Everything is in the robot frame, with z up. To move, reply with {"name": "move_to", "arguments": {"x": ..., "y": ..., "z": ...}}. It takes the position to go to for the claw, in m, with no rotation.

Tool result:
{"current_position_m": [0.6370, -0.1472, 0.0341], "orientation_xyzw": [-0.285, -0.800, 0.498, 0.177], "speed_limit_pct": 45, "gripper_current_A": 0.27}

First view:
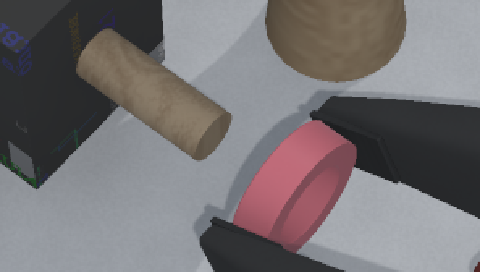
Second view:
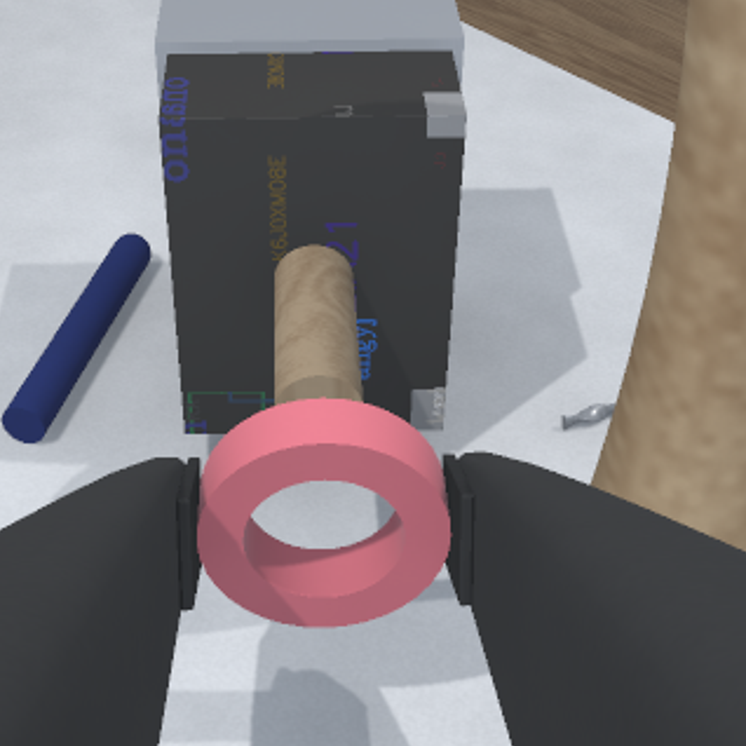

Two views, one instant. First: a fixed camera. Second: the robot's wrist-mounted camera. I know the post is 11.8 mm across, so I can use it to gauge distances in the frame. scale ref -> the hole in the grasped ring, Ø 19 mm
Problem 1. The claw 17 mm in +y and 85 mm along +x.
{"name": "move_to", "arguments": {"x": 0.7220, "y": -0.1302, "z": 0.0341}}
